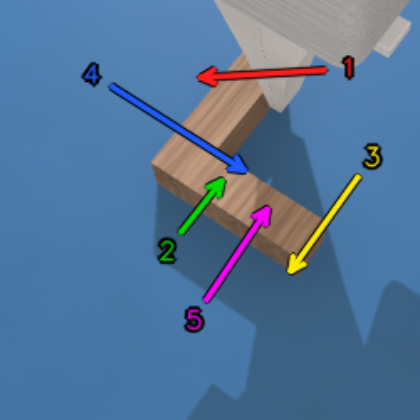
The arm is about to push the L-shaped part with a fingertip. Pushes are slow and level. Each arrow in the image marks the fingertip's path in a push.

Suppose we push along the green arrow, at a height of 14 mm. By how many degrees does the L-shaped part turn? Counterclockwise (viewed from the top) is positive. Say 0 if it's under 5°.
0
